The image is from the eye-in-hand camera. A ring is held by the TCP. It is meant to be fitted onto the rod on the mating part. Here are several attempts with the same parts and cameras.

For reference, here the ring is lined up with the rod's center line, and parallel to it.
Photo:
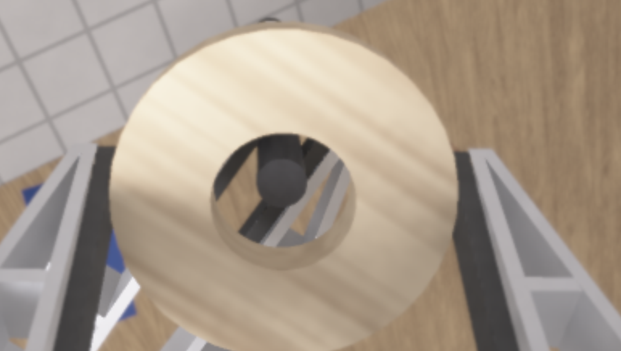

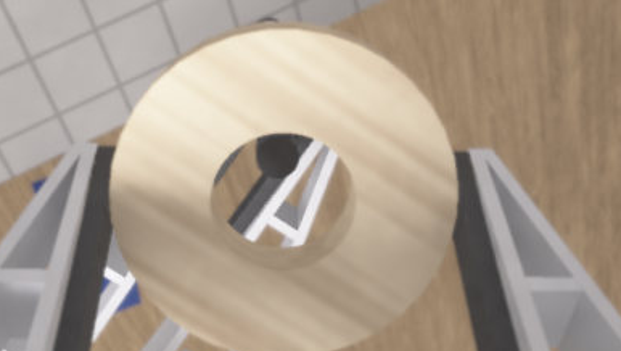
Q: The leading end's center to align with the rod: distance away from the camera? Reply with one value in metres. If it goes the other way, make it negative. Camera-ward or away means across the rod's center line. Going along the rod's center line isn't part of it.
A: 0.0026
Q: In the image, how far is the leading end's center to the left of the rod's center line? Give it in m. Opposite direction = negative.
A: -0.0003
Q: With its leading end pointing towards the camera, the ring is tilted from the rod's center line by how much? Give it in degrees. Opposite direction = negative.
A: 0
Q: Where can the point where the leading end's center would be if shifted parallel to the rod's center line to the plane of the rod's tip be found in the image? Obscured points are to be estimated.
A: [278, 140]
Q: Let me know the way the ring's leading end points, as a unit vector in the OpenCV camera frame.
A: [0.02, -0.28, 0.96]

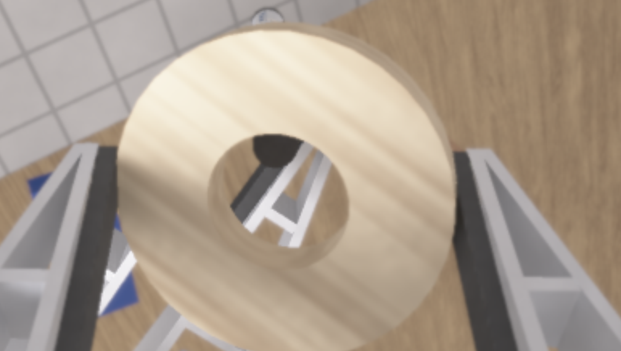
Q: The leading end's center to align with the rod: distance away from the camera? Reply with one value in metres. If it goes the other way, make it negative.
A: -0.0011
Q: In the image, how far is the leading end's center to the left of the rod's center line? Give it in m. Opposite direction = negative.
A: -0.0013
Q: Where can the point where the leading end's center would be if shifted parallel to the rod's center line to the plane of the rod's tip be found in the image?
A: [285, 153]
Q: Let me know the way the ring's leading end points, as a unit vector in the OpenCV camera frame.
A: [0.25, -0.28, 0.93]

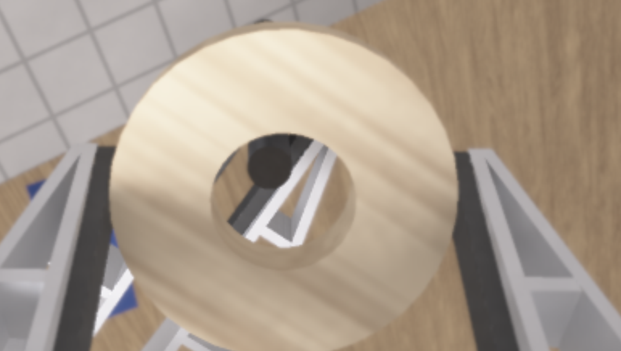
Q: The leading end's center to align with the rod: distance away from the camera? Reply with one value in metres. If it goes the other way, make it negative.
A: 0.0022
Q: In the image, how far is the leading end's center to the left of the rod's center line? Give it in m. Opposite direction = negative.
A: -0.0014
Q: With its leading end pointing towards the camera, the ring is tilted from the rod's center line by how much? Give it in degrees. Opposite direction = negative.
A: 0
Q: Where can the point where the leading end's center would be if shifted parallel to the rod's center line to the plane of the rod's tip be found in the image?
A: [279, 151]
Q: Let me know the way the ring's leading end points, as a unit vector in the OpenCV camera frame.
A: [0.01, -0.28, 0.96]

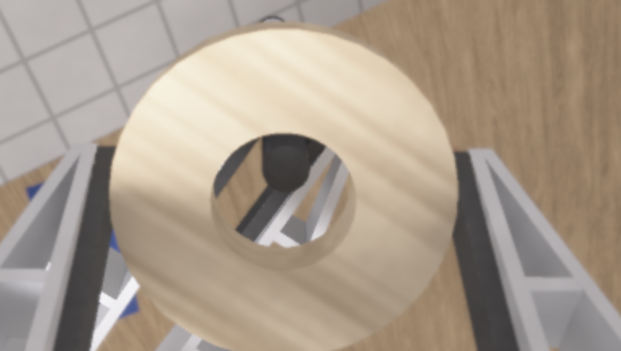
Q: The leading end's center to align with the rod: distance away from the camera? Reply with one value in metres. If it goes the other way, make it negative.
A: 0.0002
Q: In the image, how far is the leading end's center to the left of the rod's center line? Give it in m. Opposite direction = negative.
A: 0.0007
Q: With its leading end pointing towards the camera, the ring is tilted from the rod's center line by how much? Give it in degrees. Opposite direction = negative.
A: 0
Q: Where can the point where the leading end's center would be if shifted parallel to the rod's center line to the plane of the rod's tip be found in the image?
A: [280, 168]
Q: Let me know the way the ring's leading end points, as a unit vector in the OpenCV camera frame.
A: [0.01, -0.28, 0.96]

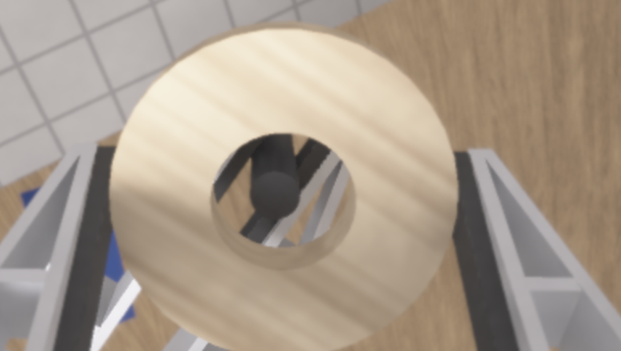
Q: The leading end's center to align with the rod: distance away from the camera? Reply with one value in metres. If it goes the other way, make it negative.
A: 0.0017
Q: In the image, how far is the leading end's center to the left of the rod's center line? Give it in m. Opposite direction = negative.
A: -0.0009
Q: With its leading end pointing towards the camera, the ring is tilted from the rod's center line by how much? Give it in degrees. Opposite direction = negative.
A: 0
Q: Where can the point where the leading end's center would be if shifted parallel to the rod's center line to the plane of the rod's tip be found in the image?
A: [281, 182]
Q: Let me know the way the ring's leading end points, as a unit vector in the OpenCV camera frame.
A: [0.01, -0.28, 0.96]

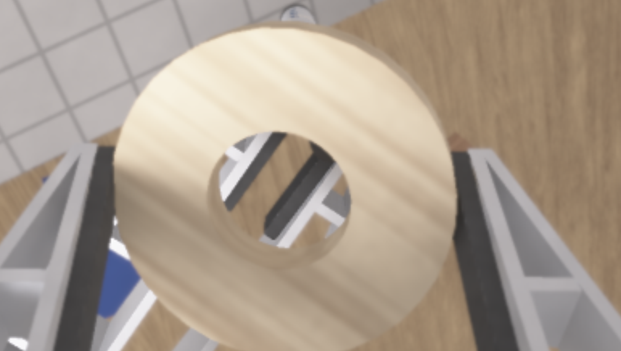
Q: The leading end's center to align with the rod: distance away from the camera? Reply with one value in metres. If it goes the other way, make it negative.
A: -0.0005
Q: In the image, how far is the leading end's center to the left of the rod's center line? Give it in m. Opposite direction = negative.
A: 0.0067
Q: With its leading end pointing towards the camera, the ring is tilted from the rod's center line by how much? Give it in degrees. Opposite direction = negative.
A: -3
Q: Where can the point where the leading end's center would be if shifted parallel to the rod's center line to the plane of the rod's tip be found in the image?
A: [283, 153]
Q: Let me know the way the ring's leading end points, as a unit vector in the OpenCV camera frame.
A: [0.18, -0.26, 0.95]

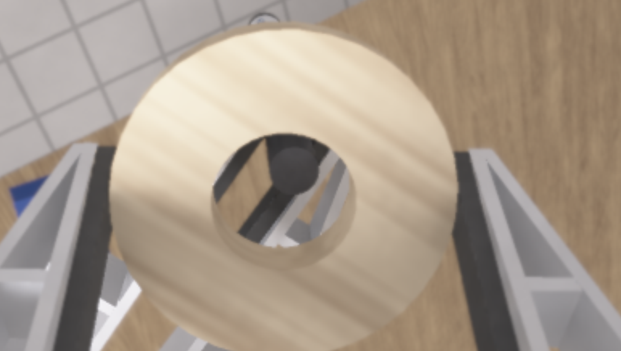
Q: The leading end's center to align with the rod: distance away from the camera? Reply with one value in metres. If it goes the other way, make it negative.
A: -0.0004
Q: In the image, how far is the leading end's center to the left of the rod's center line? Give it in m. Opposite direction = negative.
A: 0.0018
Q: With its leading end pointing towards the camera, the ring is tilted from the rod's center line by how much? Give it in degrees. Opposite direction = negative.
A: 0
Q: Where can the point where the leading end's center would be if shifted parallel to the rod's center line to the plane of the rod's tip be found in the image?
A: [279, 177]
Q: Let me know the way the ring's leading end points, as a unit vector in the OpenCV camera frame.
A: [-0.01, -0.28, 0.96]
